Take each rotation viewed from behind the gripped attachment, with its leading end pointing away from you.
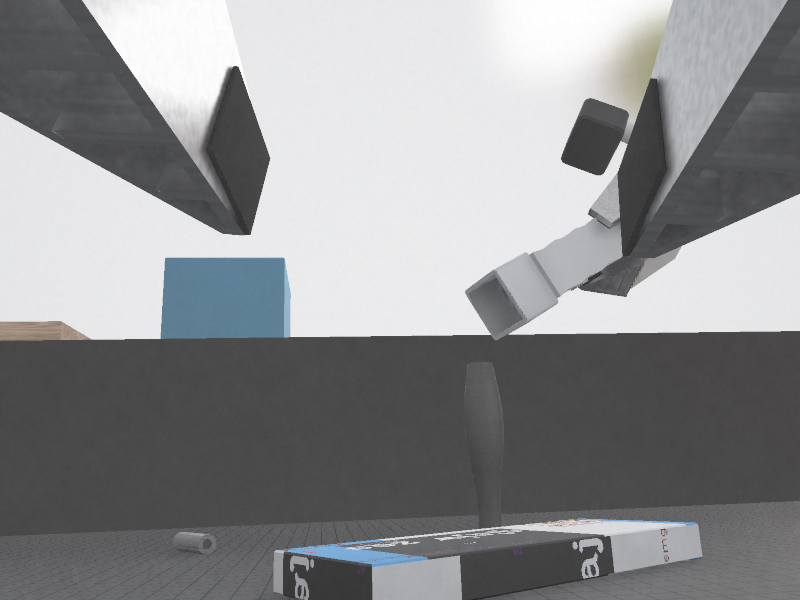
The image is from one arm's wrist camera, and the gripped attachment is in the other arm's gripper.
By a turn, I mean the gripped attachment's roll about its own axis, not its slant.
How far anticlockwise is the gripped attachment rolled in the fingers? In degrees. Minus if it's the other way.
27
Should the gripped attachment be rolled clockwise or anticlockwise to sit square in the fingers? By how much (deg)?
Clockwise, 27°
